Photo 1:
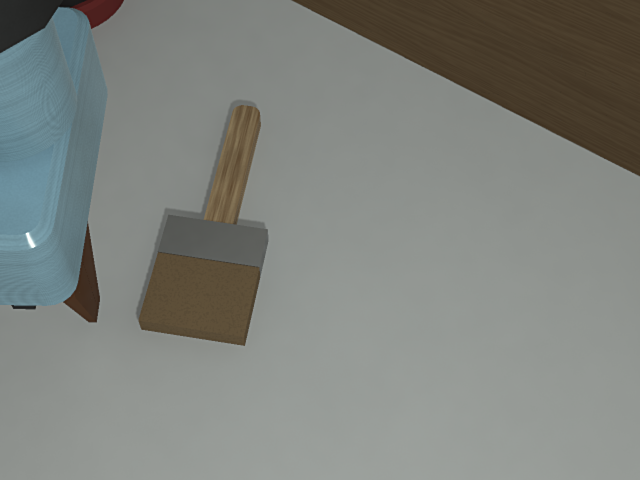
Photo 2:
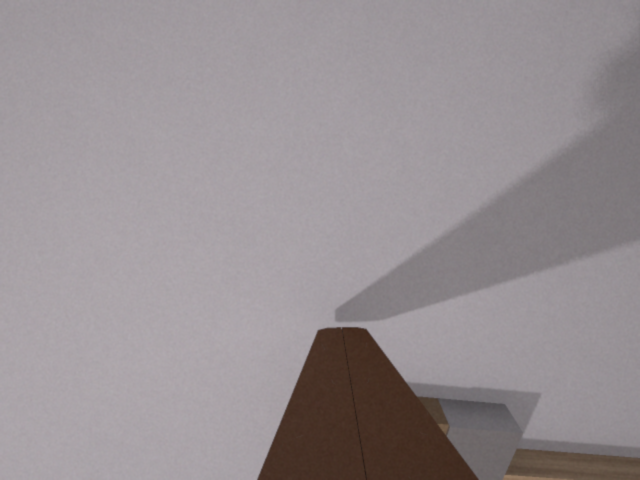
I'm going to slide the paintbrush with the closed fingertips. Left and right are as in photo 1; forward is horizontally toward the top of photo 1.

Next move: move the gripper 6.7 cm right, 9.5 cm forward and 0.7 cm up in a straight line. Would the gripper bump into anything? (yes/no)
yes
